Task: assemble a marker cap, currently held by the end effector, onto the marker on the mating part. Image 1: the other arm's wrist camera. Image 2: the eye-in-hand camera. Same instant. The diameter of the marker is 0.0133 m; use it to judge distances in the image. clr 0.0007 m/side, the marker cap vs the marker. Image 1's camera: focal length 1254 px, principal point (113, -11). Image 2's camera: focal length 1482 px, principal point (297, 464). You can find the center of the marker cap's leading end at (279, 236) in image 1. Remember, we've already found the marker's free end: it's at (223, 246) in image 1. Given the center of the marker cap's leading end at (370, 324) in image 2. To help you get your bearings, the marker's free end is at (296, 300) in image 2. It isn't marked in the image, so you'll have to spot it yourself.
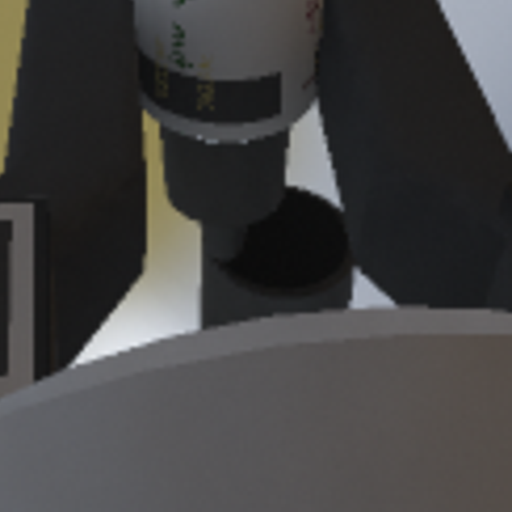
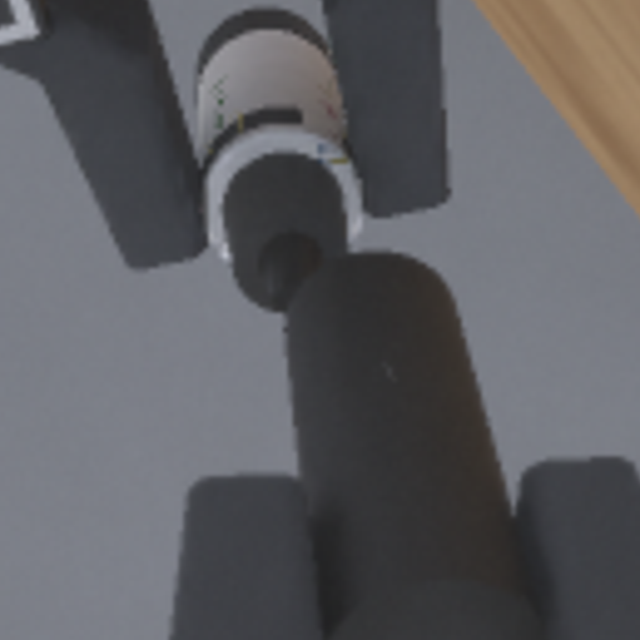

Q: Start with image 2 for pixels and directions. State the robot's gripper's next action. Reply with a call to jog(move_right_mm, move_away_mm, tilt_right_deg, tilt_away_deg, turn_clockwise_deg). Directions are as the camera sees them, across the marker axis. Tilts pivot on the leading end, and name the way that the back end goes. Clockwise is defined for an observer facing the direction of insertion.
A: jog(-6.6, -2.9, 1, -3, 0)
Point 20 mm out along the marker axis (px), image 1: (222, 379)
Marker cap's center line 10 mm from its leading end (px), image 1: (274, 300)
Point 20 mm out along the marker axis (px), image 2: (312, 414)
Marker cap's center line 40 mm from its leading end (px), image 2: (426, 617)
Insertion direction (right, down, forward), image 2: [-0.07, -0.57, 0.82]
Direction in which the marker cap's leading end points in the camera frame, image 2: [-0.06, -0.62, 0.78]
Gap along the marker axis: 2 mm
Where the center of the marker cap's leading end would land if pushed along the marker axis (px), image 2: (368, 314)
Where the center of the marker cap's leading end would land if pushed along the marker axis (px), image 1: (280, 221)
